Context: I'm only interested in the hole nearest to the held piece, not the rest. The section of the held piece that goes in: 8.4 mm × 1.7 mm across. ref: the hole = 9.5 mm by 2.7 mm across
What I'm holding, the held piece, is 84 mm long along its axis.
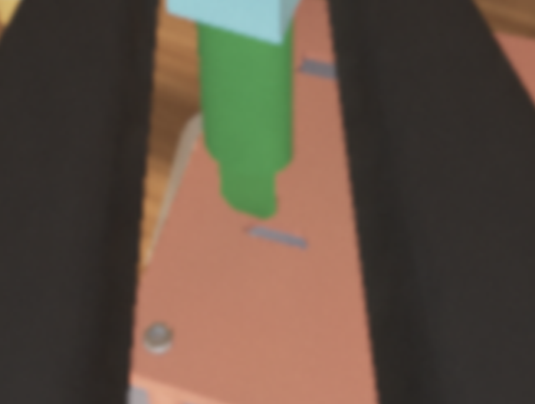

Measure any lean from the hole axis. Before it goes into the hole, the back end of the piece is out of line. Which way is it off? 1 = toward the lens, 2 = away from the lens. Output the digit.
1
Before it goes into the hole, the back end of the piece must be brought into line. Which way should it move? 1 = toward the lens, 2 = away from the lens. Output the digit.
2
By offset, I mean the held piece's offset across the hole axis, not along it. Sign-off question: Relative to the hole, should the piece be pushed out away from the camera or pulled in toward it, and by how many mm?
In toward the camera, 1 mm
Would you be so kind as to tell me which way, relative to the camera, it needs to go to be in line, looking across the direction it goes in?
Toward the camera
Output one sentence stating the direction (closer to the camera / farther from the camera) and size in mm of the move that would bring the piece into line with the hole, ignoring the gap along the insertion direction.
Move it 1 mm closer to the camera.
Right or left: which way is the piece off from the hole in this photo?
It's off to the left.
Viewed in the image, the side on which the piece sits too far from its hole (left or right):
Left
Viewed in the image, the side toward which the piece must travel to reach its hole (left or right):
Right
